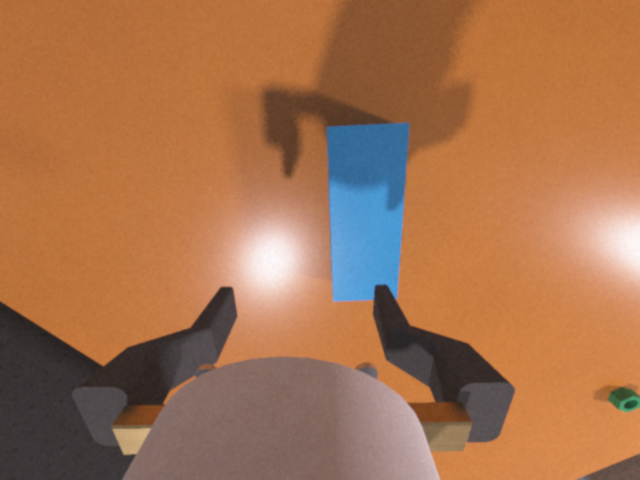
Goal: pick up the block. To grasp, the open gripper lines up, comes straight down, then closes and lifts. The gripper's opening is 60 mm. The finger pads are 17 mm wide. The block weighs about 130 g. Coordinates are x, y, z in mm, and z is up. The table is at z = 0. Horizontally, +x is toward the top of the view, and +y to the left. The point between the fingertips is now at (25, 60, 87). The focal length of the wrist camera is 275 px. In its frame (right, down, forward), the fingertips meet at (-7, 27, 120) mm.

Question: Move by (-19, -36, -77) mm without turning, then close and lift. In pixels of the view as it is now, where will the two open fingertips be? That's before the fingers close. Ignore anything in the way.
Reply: (318, 261) and (402, 260)

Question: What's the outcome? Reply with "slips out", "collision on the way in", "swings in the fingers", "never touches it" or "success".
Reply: success

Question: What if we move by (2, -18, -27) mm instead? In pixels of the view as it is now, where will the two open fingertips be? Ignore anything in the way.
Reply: (284, 269) and (399, 268)

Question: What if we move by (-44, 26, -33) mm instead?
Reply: (216, 331) and (315, 330)

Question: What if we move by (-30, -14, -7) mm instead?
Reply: (275, 343) and (395, 342)

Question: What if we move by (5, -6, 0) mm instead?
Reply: (247, 292) and (388, 290)

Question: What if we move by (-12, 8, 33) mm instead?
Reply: (188, 388) and (364, 386)

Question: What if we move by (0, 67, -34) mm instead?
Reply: (131, 266) and (240, 264)

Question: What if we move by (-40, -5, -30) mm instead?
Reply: (266, 329) and (368, 327)

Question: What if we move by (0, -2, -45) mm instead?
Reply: (260, 257) and (363, 256)
